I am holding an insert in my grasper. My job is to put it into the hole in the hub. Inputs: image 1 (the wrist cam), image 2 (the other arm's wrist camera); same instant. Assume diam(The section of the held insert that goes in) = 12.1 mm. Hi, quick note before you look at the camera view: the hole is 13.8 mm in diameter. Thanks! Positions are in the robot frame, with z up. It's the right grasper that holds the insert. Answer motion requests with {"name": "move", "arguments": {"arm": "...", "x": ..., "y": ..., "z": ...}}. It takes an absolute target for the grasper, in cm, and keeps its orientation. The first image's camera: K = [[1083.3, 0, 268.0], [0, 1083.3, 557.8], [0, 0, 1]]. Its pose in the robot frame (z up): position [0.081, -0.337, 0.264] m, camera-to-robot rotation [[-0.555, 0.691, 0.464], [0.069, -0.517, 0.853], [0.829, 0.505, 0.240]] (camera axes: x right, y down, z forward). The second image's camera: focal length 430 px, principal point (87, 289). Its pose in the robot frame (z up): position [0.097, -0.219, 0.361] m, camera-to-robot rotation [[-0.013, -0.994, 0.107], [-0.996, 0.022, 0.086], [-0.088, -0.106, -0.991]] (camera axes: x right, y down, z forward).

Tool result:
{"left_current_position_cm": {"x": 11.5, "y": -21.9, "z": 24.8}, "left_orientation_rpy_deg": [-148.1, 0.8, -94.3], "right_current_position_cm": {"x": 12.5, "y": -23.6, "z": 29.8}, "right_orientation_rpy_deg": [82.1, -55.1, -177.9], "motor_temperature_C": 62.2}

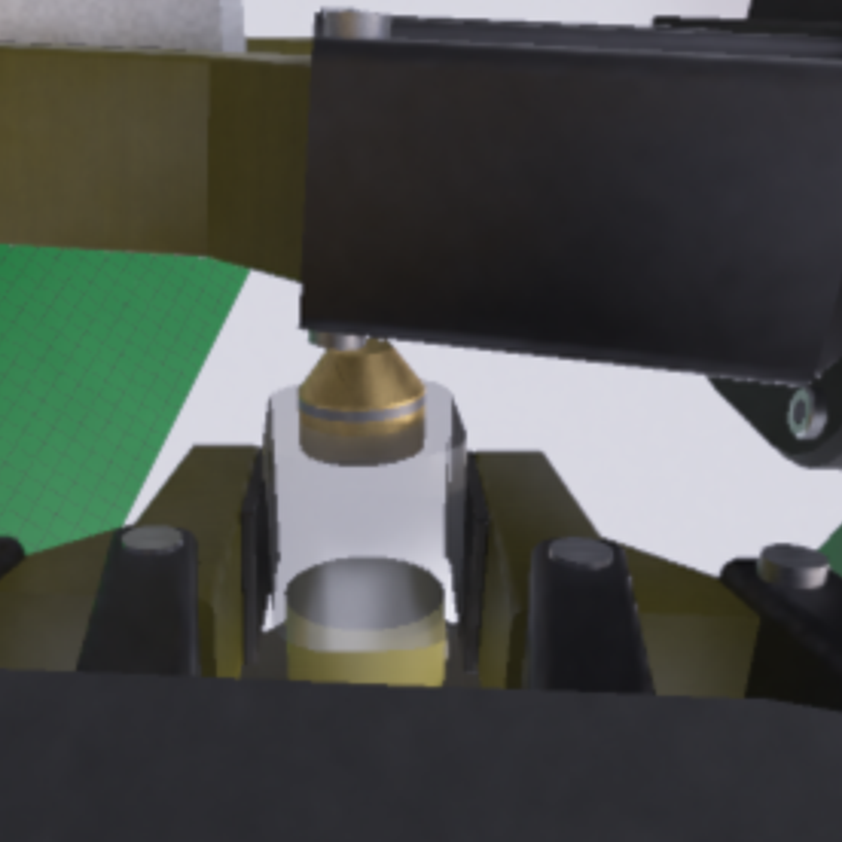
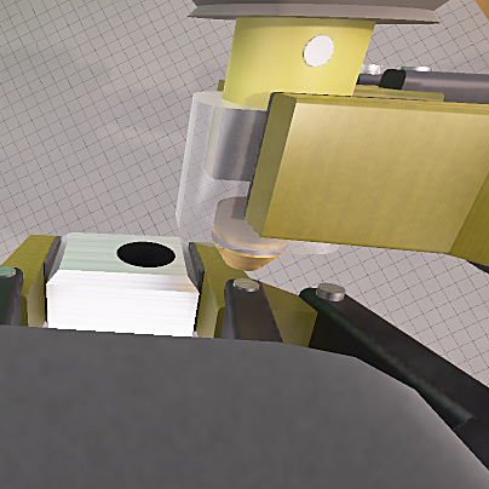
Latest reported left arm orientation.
[-148.1, 0.8, -94.3]

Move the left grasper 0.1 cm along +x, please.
{"name": "move", "arguments": {"arm": "left", "x": 11.6, "y": -21.9, "z": 24.8}}
